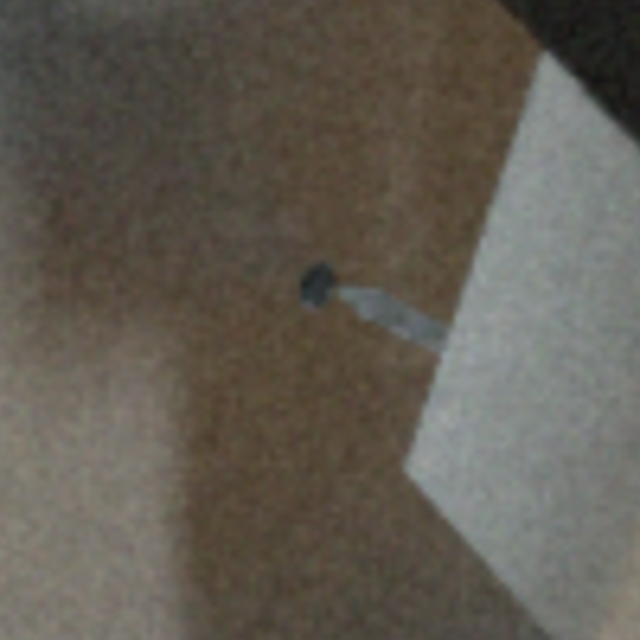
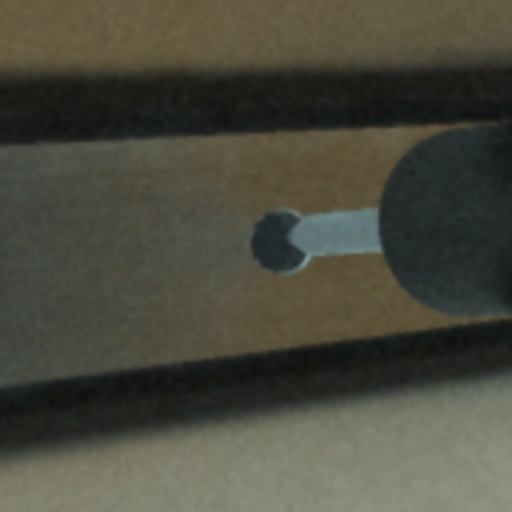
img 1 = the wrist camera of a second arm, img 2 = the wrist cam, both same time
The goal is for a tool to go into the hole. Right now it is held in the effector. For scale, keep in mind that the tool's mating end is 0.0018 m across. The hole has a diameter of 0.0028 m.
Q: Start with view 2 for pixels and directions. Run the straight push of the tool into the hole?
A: Yes. It's lined up and straight, so slide it straight in.

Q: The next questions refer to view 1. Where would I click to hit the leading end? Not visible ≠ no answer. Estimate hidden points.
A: (338,287)

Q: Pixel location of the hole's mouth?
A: (318,285)

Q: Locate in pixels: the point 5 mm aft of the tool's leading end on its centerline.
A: (391,314)

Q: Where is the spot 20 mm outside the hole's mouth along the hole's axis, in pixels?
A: (537,399)

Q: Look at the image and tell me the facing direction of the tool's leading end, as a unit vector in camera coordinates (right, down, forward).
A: [-0.62, -0.37, 0.69]

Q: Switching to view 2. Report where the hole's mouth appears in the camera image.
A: (282,241)

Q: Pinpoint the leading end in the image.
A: (288,237)

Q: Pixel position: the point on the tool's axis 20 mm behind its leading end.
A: (499,219)

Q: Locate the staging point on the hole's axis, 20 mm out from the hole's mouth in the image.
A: (493,222)

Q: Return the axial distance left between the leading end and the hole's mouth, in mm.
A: 1.6 mm

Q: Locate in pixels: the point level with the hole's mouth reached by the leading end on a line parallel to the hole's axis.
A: (273,238)

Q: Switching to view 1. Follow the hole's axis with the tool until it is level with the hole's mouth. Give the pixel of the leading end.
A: (321,278)
